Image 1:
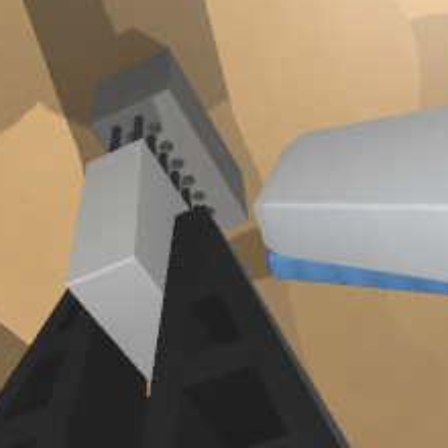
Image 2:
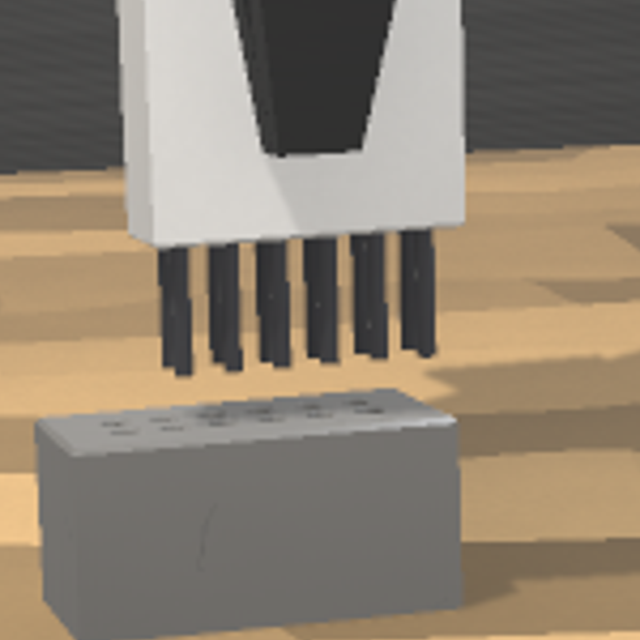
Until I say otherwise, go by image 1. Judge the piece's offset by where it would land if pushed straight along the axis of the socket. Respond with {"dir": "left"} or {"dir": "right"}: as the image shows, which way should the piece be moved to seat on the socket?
{"dir": "right"}
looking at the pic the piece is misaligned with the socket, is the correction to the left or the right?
to the right
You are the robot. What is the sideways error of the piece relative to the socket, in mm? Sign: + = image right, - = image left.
-2 mm
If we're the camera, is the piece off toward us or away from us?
toward us
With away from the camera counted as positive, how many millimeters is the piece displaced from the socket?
-4 mm
